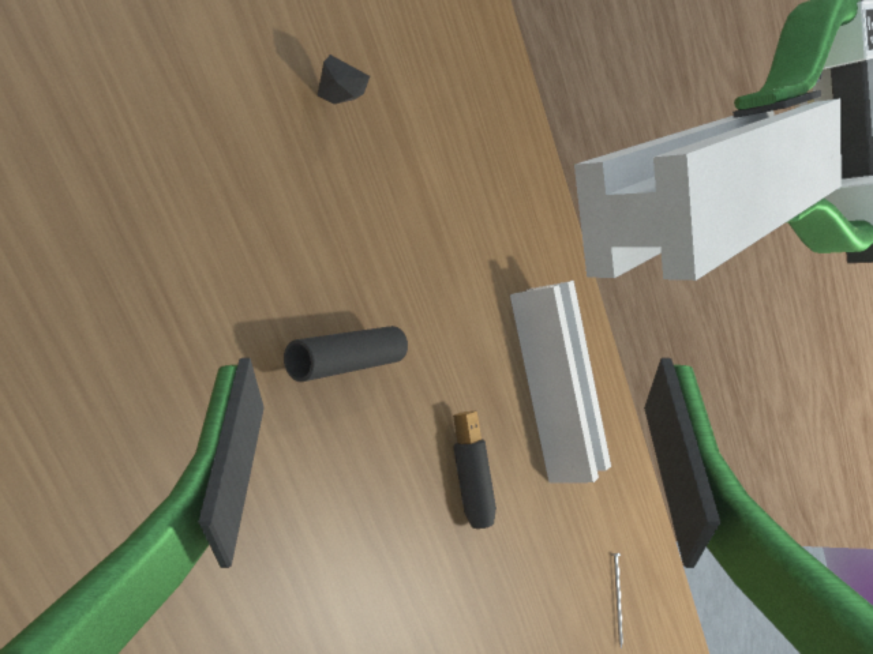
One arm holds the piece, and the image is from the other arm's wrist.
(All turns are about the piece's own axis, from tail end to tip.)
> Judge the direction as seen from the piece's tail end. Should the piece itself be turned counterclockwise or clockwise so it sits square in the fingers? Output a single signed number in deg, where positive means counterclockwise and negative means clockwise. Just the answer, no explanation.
-4

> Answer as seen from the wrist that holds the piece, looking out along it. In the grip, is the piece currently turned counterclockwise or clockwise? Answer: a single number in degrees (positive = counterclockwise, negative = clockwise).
4

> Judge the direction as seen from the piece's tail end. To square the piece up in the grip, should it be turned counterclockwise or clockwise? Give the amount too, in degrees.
Clockwise, 4°

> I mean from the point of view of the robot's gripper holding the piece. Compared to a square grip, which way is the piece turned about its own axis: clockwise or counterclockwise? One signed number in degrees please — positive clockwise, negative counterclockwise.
-4
